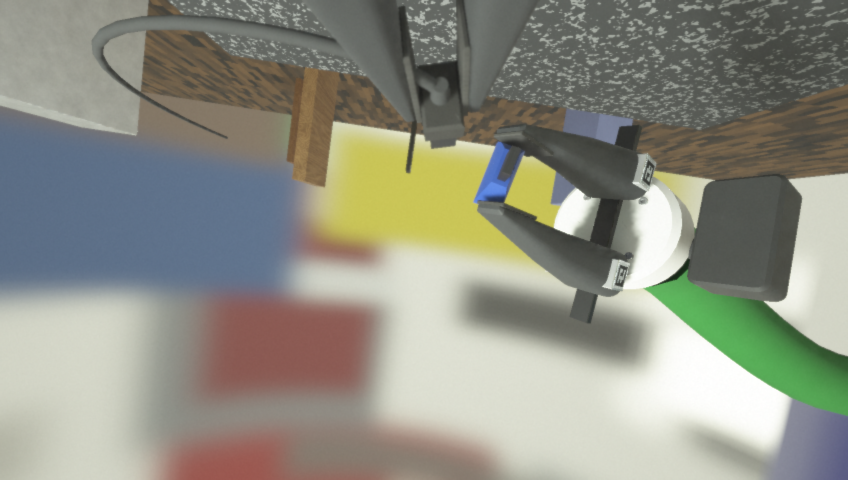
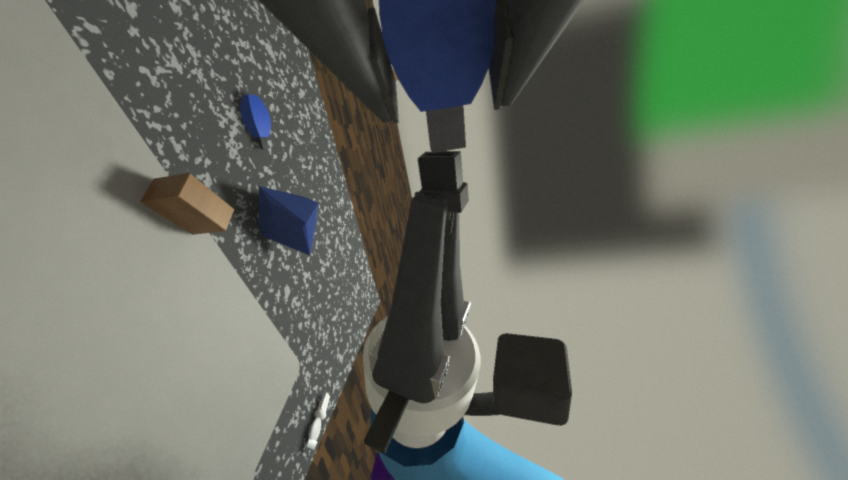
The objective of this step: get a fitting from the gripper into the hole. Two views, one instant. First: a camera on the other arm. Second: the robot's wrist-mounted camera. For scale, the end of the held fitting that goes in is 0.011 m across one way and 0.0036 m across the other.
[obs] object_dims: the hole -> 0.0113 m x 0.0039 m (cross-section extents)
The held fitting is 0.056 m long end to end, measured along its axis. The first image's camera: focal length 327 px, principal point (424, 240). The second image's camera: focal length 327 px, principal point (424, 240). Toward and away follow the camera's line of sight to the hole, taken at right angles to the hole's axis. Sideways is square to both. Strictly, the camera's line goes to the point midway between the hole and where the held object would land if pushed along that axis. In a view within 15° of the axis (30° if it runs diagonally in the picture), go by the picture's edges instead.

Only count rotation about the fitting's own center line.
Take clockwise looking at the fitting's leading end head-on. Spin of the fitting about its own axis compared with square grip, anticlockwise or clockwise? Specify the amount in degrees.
Clockwise, 7.5 degrees
